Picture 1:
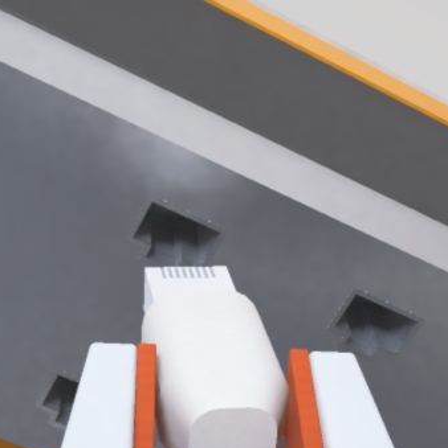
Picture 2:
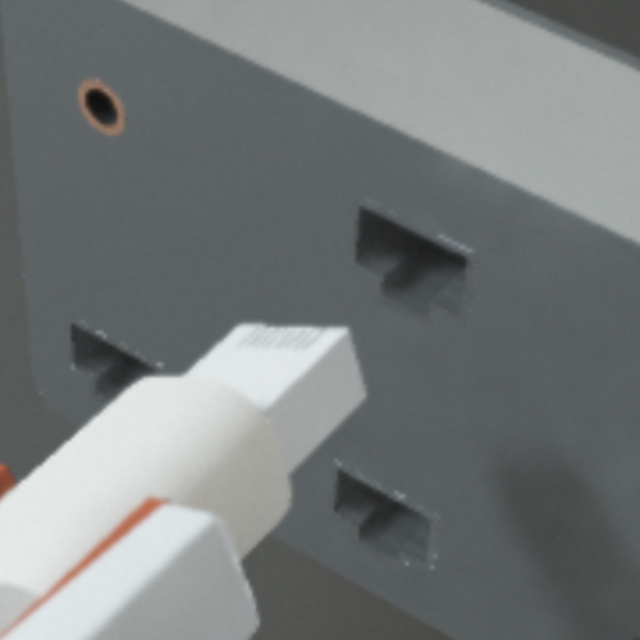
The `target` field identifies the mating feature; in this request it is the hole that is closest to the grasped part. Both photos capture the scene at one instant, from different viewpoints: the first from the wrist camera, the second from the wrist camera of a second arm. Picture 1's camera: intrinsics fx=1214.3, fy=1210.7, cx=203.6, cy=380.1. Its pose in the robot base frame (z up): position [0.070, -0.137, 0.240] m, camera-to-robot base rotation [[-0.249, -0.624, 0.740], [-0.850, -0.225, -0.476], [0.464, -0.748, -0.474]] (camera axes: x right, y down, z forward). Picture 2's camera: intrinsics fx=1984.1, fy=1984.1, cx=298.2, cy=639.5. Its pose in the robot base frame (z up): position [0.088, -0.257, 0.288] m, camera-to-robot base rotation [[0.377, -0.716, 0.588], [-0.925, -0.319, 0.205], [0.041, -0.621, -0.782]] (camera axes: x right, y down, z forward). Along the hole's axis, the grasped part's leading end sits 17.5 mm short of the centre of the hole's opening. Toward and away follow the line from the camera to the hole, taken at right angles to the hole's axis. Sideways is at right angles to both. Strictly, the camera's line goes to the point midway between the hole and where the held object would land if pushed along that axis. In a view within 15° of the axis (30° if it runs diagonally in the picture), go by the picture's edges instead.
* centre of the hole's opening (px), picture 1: [176, 235]
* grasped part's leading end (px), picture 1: [184, 287]
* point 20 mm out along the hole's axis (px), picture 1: [180, 299]
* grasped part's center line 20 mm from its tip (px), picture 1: [205, 353]
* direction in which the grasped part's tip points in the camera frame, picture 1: [-0.15, -0.50, 0.85]
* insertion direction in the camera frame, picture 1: [-0.05, -0.55, 0.83]
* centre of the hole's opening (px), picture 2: [410, 260]
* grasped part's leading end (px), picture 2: [304, 359]
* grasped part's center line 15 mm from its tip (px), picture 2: [210, 448]
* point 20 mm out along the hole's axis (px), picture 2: [284, 379]
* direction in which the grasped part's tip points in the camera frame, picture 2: [0.52, -0.58, 0.62]
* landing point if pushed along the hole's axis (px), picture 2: [414, 255]
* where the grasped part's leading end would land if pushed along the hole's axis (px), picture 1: [181, 232]
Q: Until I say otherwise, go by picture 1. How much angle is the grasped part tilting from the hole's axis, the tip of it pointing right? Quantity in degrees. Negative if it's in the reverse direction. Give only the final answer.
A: -6
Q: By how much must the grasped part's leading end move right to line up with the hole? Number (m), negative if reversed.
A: -0.0007
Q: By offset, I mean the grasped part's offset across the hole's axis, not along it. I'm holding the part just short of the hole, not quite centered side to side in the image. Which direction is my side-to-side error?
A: Rightward.
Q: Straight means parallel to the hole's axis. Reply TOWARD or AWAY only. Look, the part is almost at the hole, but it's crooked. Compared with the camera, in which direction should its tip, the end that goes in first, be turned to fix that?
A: TOWARD
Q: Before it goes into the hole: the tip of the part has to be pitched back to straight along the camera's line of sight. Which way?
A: Toward the lens
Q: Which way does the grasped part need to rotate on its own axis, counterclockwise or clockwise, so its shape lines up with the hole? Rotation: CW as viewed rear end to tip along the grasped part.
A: clockwise
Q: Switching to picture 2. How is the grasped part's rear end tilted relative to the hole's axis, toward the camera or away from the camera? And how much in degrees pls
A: 7° toward
